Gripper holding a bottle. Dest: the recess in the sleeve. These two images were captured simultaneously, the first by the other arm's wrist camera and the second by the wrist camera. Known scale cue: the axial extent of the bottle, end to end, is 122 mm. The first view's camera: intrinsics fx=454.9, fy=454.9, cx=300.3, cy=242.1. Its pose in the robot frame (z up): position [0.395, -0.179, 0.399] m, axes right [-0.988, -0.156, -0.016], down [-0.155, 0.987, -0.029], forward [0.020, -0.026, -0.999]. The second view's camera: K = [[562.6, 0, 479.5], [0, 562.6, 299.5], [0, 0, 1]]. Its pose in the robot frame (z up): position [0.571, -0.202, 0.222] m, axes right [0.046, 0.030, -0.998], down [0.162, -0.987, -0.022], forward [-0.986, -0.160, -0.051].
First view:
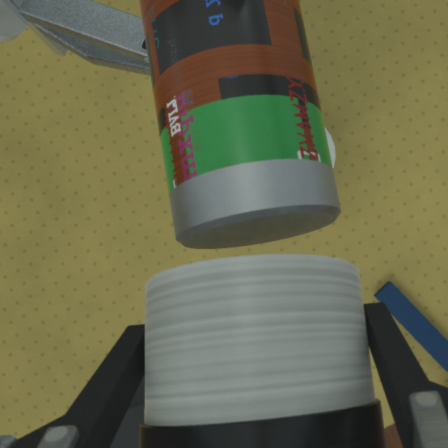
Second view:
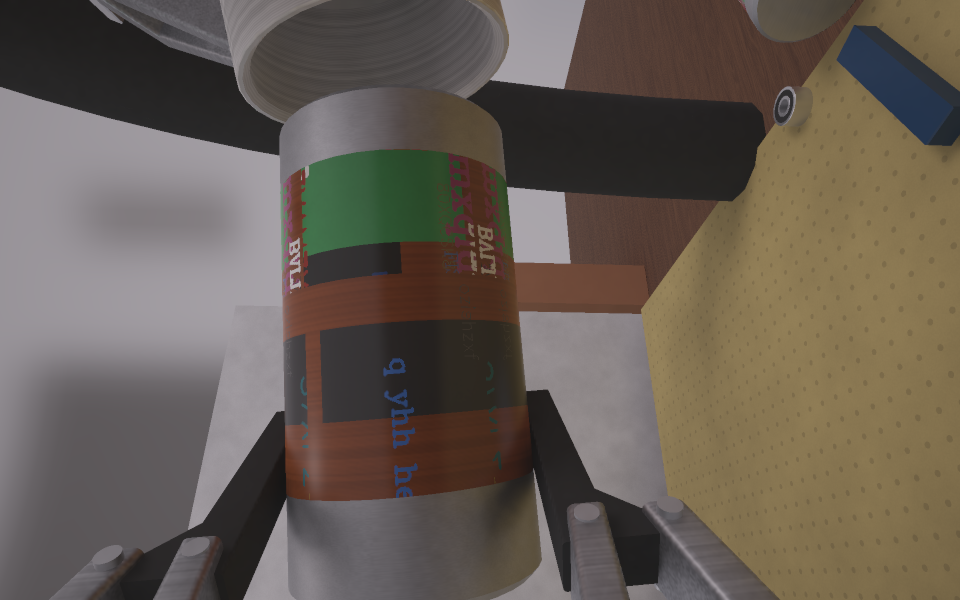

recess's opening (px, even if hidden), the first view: (254, 281)
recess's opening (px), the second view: (379, 74)
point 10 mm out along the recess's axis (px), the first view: (253, 253)
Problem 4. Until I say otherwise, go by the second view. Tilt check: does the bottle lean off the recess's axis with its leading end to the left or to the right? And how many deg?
right, 9°
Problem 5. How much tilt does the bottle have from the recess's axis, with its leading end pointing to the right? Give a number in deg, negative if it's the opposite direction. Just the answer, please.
9
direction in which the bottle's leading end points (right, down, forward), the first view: [0.18, 0.98, -0.12]
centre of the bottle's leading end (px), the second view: (393, 140)
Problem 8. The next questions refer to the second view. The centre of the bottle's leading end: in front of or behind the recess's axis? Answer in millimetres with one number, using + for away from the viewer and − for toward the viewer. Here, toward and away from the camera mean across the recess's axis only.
3.3
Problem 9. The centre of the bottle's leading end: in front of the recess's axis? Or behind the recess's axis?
behind
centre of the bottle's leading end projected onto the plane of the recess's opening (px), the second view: (380, 80)
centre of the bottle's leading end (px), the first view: (261, 232)
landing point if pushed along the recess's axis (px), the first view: (264, 280)
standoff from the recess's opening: 17.2 mm
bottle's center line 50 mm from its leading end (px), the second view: (404, 322)
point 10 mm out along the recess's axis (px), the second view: (387, 109)
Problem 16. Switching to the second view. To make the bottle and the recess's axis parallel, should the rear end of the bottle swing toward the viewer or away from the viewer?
away
